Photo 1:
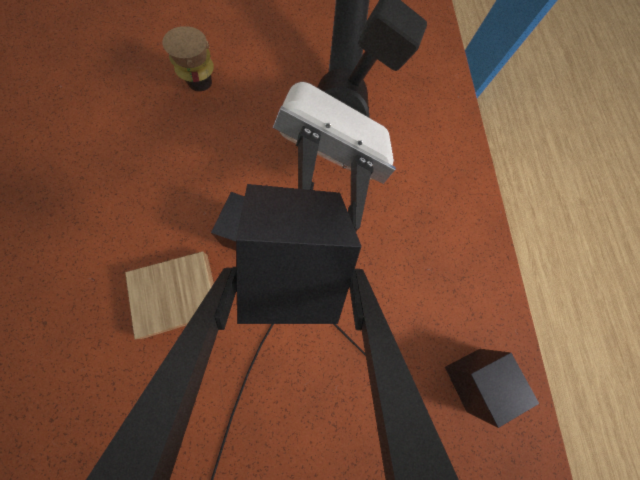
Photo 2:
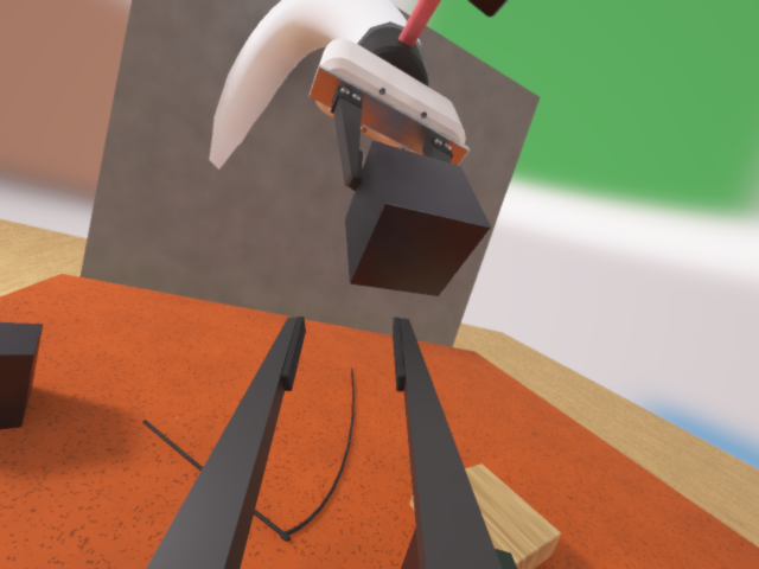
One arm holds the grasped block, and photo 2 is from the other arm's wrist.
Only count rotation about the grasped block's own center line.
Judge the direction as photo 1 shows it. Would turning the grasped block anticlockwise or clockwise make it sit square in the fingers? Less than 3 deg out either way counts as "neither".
anticlockwise

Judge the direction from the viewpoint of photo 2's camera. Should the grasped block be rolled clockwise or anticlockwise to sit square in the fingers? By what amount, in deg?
8 deg clockwise

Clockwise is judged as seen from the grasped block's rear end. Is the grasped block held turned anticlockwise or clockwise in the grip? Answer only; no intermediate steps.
clockwise
